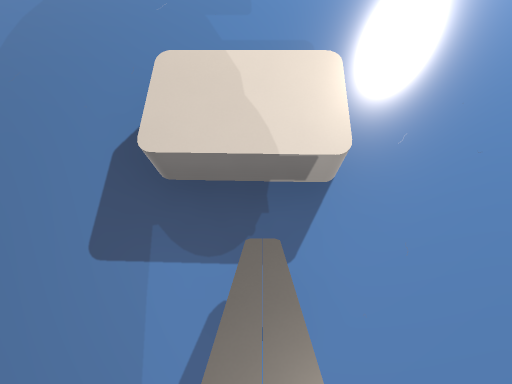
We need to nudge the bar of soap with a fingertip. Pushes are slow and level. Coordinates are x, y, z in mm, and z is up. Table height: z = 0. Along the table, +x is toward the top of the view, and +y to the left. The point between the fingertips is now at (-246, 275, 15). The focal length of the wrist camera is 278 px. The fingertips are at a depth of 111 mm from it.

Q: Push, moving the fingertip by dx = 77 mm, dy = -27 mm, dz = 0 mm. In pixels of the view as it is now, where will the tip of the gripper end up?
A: (314, 90)

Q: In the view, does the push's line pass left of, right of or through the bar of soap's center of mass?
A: Right of it

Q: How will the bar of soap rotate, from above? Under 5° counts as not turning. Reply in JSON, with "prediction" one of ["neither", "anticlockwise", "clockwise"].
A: {"prediction": "anticlockwise"}
